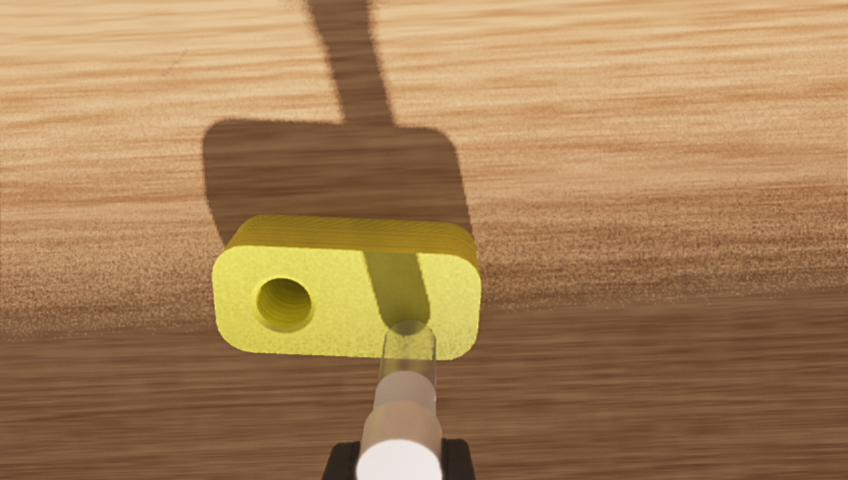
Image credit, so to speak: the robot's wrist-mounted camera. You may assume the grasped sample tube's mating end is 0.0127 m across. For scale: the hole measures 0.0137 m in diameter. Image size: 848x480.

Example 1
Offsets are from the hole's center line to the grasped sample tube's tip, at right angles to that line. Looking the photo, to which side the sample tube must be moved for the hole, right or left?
Left
